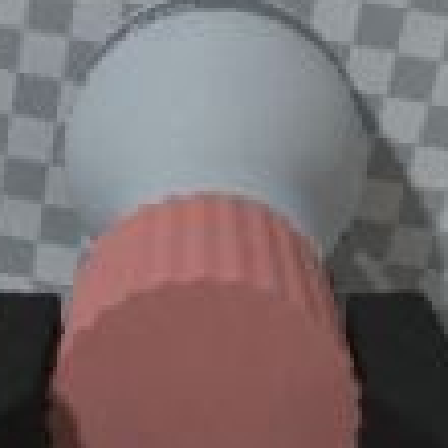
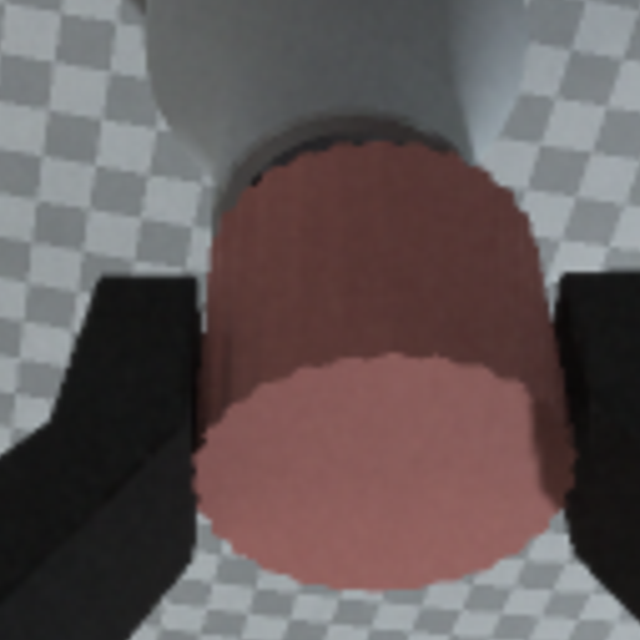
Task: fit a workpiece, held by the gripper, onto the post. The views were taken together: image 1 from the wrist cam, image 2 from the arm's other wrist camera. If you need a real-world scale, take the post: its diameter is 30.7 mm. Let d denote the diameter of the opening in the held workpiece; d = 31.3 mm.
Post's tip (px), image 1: [218, 288]
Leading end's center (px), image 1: [201, 315]
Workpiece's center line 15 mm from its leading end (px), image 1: [203, 365]
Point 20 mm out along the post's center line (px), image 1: [219, 366]
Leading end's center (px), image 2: [373, 271]
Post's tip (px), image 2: [349, 230]
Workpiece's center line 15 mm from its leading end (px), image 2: [379, 373]
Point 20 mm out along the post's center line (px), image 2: [357, 344]
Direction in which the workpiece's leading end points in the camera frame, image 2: [0.01, -0.53, 0.85]
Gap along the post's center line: 0.76 cm
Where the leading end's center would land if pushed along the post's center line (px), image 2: [370, 231]
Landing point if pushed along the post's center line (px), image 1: [201, 288]
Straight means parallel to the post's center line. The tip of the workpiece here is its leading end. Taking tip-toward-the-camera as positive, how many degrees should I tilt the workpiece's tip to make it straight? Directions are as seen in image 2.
-6.3 degrees
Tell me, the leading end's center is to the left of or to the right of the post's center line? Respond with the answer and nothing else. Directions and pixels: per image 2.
Right
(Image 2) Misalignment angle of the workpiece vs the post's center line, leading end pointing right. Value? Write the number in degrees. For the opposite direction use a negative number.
1.3
